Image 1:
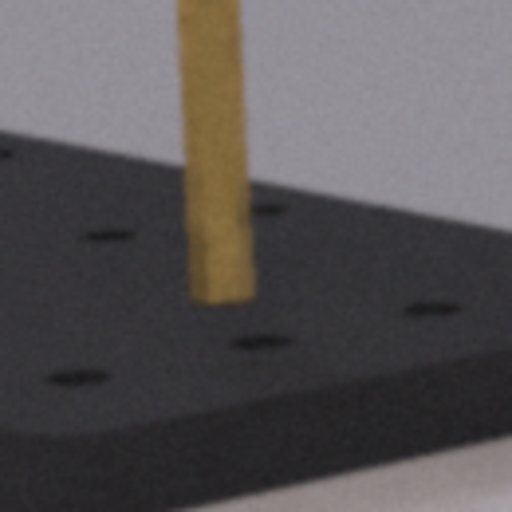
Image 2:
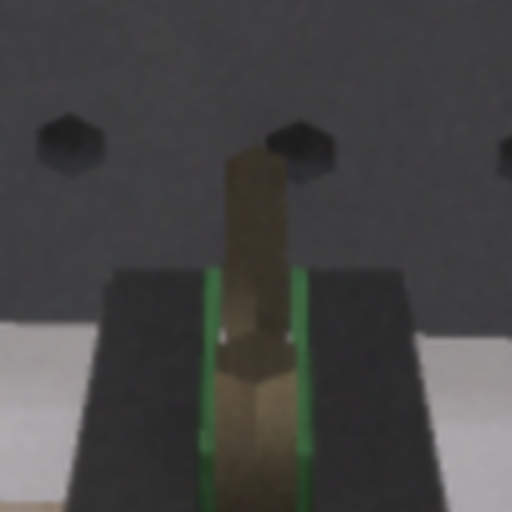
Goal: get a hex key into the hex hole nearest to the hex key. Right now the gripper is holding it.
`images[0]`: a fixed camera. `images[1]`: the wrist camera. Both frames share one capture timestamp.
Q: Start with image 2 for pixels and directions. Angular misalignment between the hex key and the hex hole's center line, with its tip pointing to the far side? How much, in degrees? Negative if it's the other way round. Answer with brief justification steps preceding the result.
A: If it were straight, the hex key would be seen about 34° from end-on
It's seen about 29° from end-on
Its rear end leans 34 - 29 = 5° to the near side, so its tip points to the far side
=> 5

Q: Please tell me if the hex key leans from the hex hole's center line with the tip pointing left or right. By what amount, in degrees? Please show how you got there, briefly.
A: Tip at [255, 172]
30 mm back along its center line: [256, 410]
If it were straight, that would be at [230, 445]
The difference has a component of 22.8 px right
At about 16.07 px/mm, that's 22.8 / 16.07 = 1.4 mm
Its rear end leans asin(1.4 / 30) = 3° that way, so its tip points left
=> 3° left

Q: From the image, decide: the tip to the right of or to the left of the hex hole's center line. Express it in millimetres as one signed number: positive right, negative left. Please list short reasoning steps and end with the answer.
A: Tip at [255, 172], hex hole at [300, 152]
Gap along the axis ≈ 3.6 mm
Pushed straight in, it lands at [258, 144]
Its miss has a component of 42.6 px left
Scale that way ≈ 13.61 px/mm
Offset = 42.6 / 13.61 = 3.1 mm
=> -3.1
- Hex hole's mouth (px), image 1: [261, 342]
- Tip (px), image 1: [223, 303]
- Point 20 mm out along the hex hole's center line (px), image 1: [251, 94]
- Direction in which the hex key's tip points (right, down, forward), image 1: [0.04, 1.00, 0.05]
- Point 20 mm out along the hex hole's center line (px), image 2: [289, 320]
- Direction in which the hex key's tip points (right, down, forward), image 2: [0.00, -0.36, 0.93]
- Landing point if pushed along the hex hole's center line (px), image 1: [225, 347]
